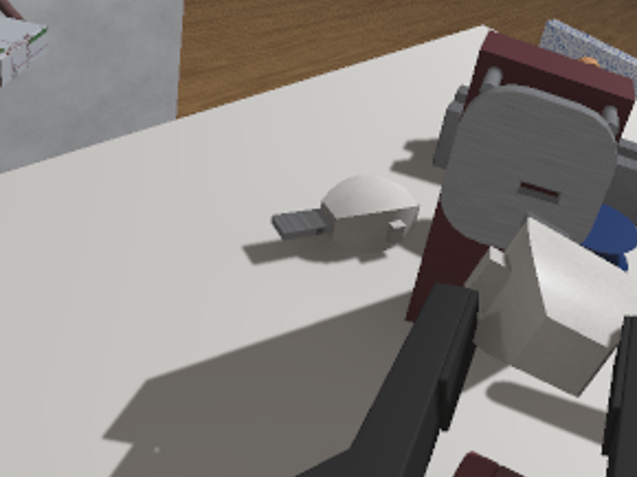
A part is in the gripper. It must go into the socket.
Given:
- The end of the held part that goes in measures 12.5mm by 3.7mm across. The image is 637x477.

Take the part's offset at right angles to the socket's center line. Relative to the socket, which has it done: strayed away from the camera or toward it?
toward
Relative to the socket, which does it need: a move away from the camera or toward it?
away
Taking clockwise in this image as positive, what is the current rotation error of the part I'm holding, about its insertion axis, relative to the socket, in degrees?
+16°
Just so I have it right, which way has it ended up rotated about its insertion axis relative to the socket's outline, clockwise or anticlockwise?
Clockwise
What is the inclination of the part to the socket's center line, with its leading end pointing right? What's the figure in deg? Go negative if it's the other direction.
-6
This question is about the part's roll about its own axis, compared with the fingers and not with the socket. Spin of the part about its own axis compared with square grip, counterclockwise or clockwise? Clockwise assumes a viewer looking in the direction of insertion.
clockwise
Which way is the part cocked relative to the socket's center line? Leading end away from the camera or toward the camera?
away
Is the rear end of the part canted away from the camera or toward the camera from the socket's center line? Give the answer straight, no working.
toward
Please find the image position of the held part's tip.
(544, 228)
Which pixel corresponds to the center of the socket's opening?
(539, 194)
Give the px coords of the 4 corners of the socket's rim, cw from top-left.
(521, 182), (560, 194), (556, 205), (517, 194)
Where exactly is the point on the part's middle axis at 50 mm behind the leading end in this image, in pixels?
(558, 331)
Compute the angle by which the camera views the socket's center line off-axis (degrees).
31 deg
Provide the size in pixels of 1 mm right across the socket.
3.0
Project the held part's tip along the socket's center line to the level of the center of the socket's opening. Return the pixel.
(557, 139)
